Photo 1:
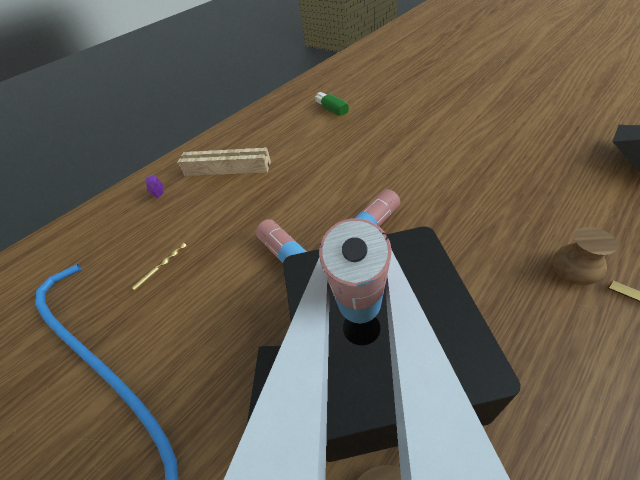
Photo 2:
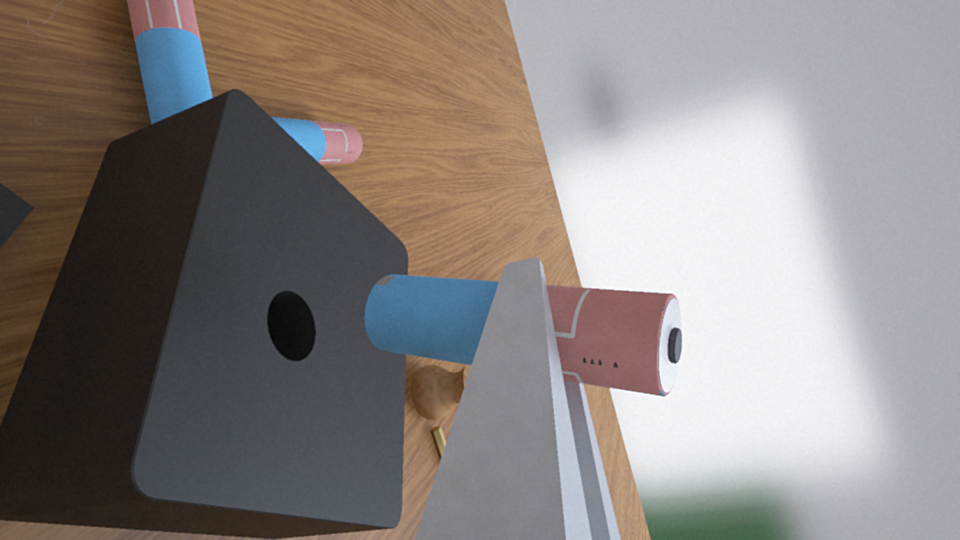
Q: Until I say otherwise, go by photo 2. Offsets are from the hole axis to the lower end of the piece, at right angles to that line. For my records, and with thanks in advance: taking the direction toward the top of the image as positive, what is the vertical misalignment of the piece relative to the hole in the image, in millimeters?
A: -3 mm

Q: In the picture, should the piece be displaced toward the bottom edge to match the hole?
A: No

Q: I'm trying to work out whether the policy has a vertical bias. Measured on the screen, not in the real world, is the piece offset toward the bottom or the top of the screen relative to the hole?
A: Bottom

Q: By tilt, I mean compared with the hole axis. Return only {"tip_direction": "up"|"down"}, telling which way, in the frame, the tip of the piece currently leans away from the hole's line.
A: {"tip_direction": "up"}

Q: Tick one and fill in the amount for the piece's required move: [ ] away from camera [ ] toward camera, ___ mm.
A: Away from camera, 2 mm

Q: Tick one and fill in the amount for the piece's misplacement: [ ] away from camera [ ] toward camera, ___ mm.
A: Toward camera, 2 mm

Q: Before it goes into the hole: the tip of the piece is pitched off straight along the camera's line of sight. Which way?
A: Away from the lens
